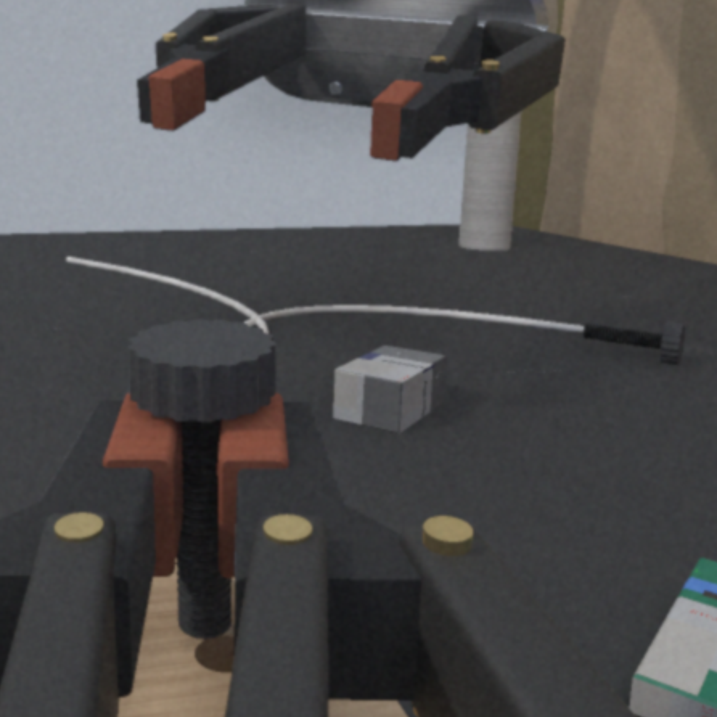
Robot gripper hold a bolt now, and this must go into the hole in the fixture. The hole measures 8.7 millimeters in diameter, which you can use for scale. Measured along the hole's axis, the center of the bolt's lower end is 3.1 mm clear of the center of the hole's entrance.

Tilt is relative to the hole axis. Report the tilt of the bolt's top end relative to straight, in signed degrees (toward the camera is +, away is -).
+5°

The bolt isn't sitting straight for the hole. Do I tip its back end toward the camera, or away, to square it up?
Away

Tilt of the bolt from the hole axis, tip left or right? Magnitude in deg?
right, 1 degree

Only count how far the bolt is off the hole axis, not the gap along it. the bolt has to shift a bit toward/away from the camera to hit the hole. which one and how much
toward, 2.6 mm

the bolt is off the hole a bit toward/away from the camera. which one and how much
away, 2.6 mm
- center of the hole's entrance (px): [225, 653]
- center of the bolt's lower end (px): [205, 622]
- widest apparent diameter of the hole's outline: 62 px
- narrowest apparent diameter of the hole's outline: 37 px
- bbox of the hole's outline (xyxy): [194, 636, 256, 672]
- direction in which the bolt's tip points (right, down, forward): [0.00, 0.97, 0.26]
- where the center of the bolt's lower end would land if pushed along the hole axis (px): [204, 642]
